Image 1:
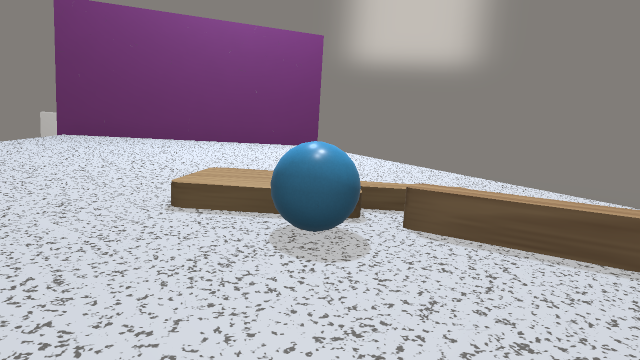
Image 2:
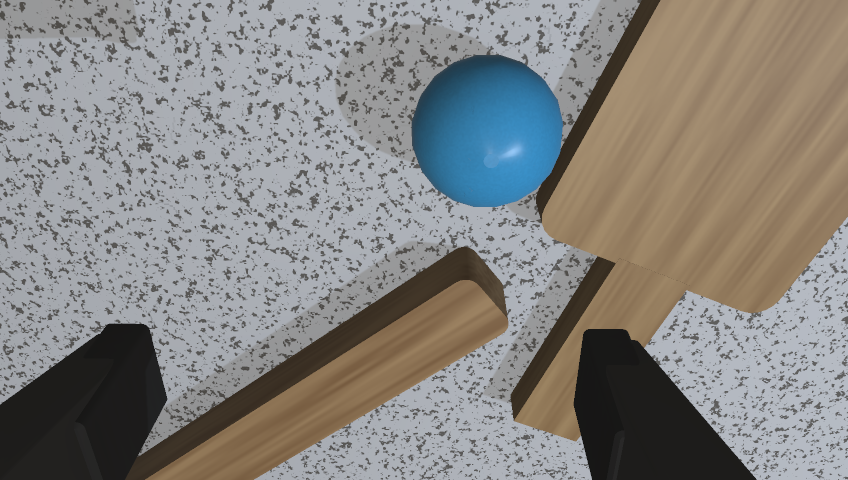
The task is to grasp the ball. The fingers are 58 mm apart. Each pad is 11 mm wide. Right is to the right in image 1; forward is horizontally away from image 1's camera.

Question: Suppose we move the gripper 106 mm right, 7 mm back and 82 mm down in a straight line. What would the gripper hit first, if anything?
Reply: Nothing
